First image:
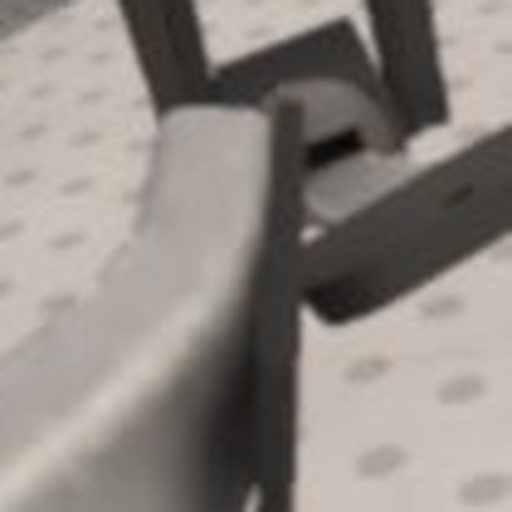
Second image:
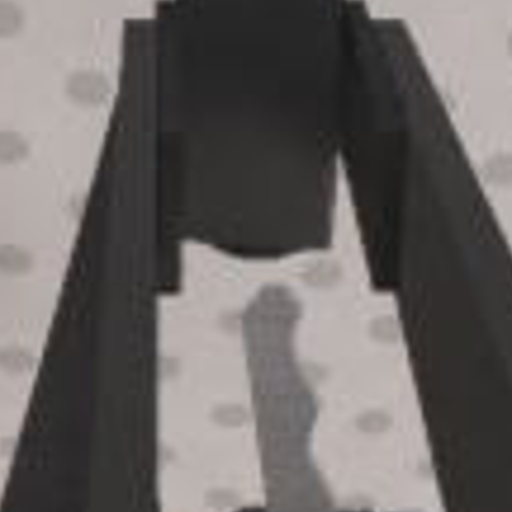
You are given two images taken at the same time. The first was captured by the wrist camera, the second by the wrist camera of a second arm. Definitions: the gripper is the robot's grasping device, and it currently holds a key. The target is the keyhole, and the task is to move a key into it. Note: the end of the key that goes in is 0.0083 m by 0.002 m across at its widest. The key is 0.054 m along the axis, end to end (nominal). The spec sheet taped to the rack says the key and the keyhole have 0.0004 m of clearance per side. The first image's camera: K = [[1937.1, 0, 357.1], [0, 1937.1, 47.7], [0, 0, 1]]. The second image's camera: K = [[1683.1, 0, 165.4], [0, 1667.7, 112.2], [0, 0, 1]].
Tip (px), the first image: [344, 174]
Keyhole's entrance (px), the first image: [317, 154]
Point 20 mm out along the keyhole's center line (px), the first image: [332, 208]
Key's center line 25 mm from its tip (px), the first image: [393, 194]
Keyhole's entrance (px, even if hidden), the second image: [259, 221]
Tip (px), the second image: [273, 288]
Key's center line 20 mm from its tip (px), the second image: [291, 431]
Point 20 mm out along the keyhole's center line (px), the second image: [257, 357]
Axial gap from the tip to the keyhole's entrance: 9.6 mm
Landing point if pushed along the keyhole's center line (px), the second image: [275, 220]
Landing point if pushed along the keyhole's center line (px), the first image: [336, 150]

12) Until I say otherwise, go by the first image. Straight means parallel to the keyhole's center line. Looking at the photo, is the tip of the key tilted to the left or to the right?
To the left.

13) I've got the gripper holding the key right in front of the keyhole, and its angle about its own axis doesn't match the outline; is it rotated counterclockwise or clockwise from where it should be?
It's rotated 7° counterclockwise from where it should be.

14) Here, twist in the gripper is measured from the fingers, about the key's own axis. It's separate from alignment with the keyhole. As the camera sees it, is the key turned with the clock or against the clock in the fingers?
against

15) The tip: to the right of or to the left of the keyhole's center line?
Right

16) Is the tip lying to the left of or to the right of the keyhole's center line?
Right

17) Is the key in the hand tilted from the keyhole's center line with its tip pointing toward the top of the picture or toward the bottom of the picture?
Down

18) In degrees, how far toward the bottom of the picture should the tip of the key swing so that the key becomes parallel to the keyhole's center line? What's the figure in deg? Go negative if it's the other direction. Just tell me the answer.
-10

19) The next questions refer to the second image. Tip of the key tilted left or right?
Left

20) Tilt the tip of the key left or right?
Right
